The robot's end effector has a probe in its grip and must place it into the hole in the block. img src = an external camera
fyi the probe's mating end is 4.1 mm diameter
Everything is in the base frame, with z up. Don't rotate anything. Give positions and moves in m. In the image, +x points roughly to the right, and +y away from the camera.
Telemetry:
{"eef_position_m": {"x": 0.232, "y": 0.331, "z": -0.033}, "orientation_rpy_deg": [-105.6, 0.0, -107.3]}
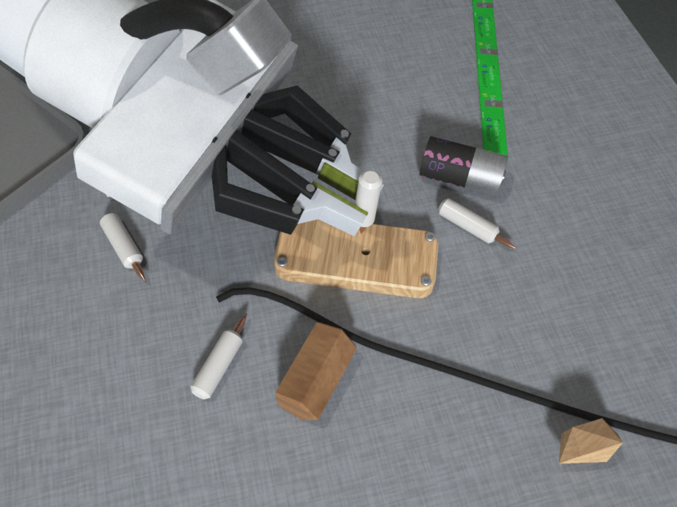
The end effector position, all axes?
{"x": 0.232, "y": 0.331, "z": -0.033}

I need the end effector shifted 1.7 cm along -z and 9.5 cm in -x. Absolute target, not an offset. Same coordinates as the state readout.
{"x": 0.137, "y": 0.331, "z": -0.050}
